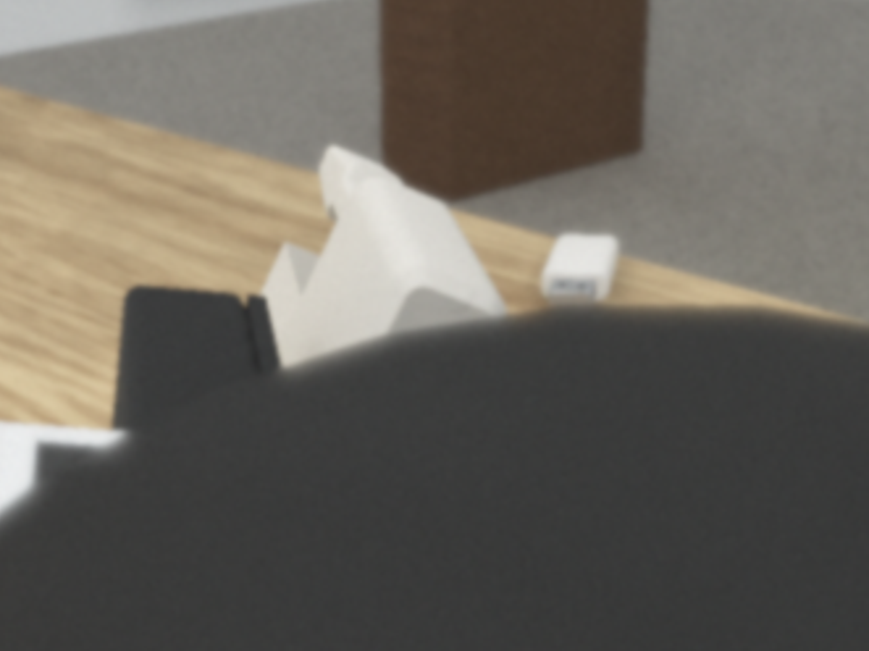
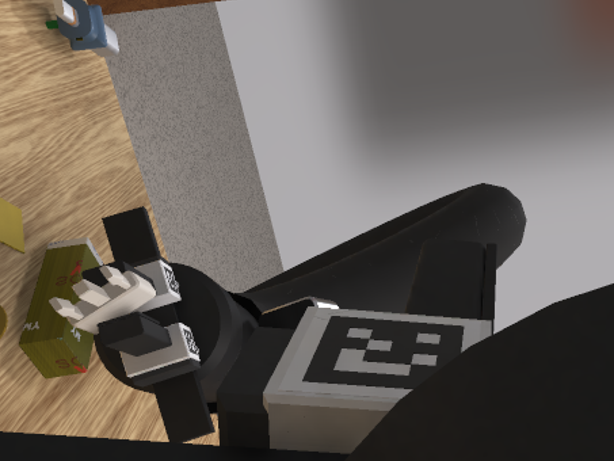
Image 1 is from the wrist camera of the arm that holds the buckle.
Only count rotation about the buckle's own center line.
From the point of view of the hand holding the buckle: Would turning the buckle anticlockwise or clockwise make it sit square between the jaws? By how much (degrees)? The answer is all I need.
17° anticlockwise
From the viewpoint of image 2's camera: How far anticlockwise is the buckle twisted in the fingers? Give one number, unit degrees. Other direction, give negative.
17
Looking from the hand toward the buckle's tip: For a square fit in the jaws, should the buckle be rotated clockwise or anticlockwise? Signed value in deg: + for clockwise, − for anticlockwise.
-17
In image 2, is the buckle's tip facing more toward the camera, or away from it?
toward
